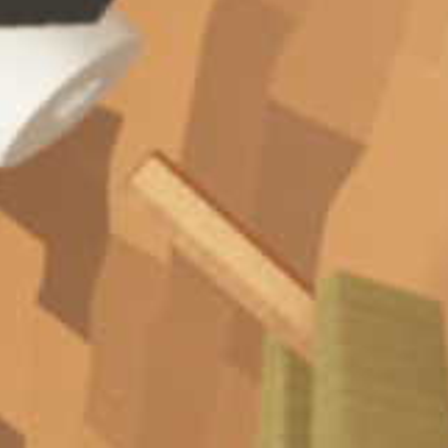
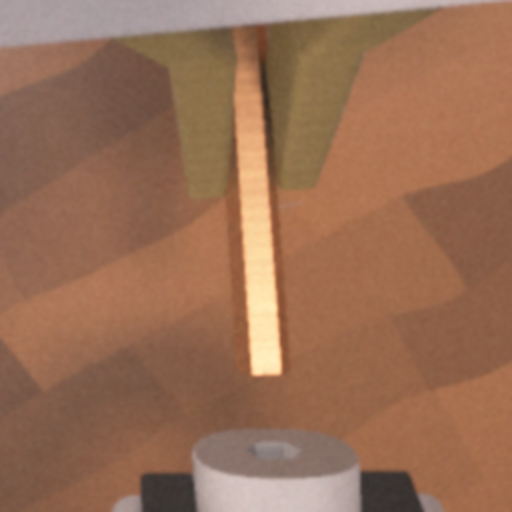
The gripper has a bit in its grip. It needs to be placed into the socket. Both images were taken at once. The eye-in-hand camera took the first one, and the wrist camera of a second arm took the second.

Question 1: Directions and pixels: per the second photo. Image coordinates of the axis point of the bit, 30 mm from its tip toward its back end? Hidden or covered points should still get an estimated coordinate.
[243, 82]
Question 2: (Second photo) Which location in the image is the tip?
[263, 374]
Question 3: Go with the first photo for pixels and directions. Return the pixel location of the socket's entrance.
[74, 101]
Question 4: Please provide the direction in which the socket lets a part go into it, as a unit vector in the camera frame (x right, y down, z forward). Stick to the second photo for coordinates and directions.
[0.02, 1.00, -0.07]
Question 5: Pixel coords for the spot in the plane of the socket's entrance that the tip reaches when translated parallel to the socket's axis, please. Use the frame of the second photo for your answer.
[266, 453]
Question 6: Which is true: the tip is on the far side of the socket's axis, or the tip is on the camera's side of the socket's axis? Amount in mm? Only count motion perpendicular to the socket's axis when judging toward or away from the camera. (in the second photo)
camera's side, 0.9 mm
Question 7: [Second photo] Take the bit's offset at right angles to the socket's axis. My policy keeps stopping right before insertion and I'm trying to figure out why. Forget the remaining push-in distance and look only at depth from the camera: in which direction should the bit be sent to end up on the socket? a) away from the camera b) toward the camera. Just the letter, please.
a
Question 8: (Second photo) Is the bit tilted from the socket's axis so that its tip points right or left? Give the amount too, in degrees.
right, 2 degrees
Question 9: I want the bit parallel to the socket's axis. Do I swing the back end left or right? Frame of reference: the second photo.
right
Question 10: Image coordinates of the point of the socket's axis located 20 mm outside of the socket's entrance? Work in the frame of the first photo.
[232, 275]
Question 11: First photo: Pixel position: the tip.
[135, 170]
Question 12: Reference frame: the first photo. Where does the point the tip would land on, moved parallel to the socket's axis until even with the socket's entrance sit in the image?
[72, 100]
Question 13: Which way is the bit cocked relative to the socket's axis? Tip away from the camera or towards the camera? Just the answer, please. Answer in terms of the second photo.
towards
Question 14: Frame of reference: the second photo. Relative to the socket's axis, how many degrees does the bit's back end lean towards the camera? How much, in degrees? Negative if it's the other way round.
-7
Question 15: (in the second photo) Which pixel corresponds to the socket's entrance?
[273, 450]
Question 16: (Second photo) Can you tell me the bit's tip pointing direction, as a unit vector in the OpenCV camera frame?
[0.04, 0.98, -0.20]
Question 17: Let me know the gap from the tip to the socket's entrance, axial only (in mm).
7.8 mm
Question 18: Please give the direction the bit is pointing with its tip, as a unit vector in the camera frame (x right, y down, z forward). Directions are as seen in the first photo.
[-0.73, -0.65, -0.22]
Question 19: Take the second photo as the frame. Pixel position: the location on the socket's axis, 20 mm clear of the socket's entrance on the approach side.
[266, 251]
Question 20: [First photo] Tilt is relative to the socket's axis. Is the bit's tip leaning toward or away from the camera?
It's leaning toward the camera.
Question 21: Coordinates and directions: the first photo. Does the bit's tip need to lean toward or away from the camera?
It needs to lean away from the camera.
